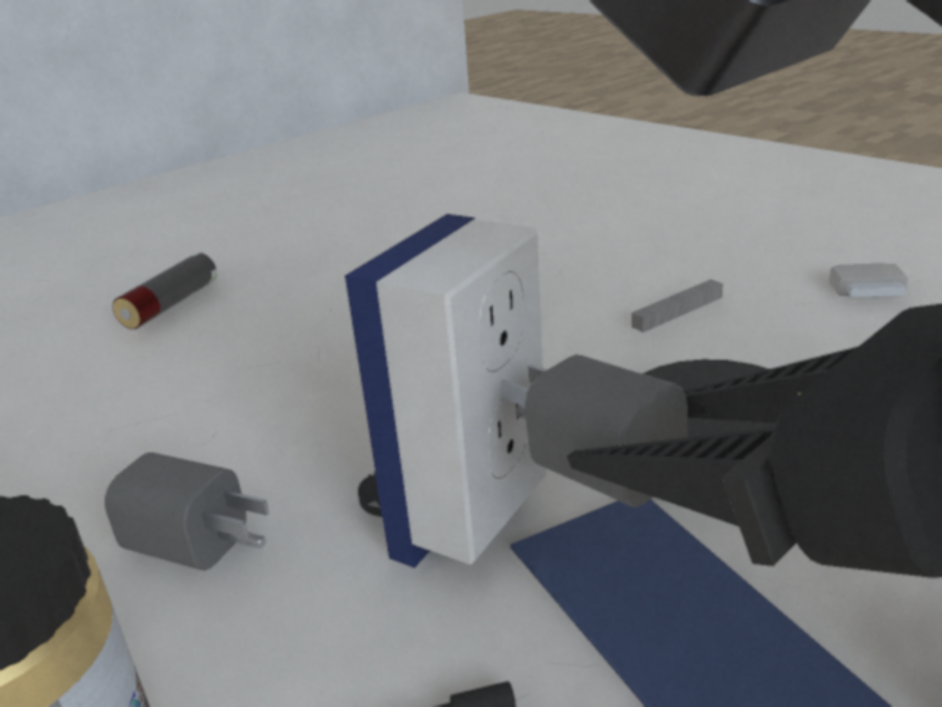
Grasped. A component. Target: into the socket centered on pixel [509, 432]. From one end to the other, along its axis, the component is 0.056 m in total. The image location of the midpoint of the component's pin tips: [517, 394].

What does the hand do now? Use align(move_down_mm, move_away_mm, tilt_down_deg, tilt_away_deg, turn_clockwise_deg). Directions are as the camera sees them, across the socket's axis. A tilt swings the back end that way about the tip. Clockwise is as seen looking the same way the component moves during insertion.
align(13.3, 10.2, -6, 15, 0)
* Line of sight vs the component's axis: 50°
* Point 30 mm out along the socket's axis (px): [589, 453]
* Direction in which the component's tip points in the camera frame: [-0.68, -0.24, 0.70]
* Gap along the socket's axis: 4.2 mm
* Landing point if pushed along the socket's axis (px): [506, 391]
